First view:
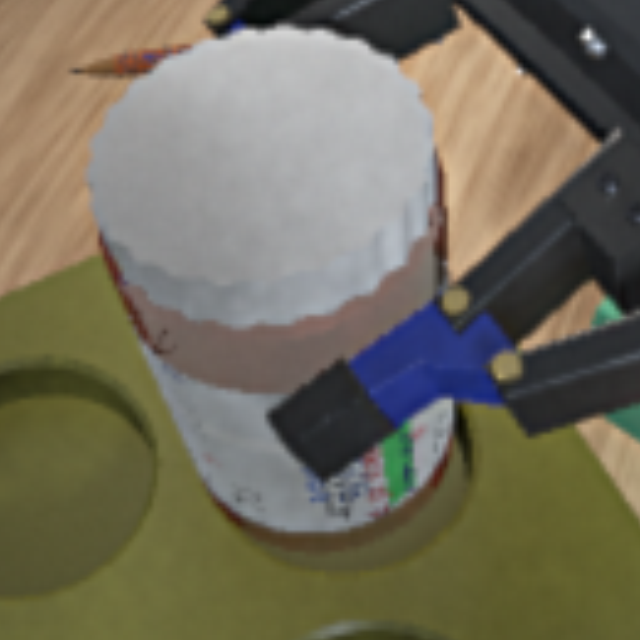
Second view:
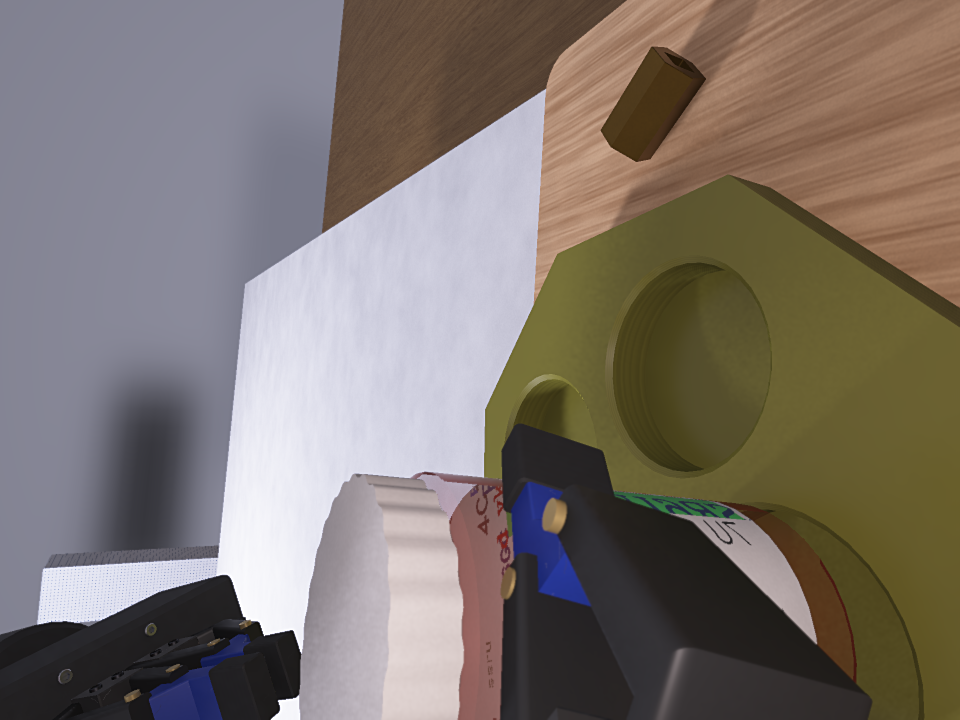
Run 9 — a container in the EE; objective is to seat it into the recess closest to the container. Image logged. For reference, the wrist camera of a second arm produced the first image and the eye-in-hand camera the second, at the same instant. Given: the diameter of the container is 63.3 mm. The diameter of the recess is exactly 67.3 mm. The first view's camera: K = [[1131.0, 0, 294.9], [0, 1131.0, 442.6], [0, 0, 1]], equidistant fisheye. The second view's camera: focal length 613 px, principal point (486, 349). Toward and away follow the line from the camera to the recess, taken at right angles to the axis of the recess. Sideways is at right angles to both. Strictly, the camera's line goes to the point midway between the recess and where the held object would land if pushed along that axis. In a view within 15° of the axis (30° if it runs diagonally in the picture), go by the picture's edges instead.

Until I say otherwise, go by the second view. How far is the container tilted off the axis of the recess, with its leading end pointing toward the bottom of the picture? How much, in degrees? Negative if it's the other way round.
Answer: 6

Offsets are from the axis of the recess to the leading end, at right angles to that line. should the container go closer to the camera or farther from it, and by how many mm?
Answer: closer to the camera, 1 mm

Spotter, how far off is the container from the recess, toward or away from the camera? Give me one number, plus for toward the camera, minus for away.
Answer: -1 mm

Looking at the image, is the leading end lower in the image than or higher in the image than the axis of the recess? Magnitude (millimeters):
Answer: higher, 4 mm
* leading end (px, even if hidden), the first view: (324, 437)
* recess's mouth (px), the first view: (341, 446)
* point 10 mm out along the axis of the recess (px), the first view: (341, 427)
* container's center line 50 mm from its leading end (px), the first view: (298, 323)
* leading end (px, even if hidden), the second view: (741, 629)
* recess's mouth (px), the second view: (773, 643)
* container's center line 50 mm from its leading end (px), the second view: (581, 632)
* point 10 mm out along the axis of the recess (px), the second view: (746, 649)
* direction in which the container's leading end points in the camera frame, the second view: [0.89, 0.18, 0.42]
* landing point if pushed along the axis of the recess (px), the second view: (762, 625)
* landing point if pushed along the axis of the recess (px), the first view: (324, 452)
